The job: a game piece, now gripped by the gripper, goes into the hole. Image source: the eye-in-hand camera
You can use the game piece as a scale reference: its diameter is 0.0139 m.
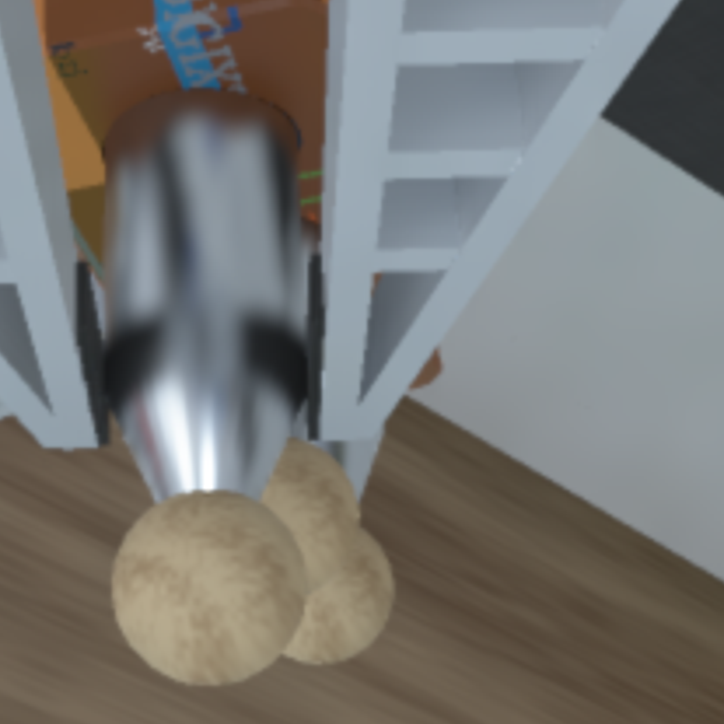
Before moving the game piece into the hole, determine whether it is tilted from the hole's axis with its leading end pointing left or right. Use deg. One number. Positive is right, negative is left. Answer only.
3

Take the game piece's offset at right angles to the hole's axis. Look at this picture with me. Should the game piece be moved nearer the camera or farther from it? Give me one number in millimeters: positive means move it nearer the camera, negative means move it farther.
-1.9 mm

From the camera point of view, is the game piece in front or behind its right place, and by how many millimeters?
In front, 1.9 mm

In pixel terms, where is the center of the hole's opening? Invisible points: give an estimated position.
(202, 149)

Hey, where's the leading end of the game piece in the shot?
(201, 140)

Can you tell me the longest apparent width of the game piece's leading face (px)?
178

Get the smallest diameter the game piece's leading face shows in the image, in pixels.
101

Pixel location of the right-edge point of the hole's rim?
(301, 141)

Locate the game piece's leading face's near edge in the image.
(197, 87)

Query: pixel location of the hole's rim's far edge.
(206, 202)

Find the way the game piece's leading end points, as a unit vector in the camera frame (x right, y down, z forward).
[-0.03, -0.89, 0.45]

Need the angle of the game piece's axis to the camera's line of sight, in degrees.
56

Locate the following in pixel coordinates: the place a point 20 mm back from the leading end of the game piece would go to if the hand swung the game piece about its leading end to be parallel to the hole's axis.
(221, 388)

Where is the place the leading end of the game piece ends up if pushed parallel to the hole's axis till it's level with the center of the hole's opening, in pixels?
(200, 134)
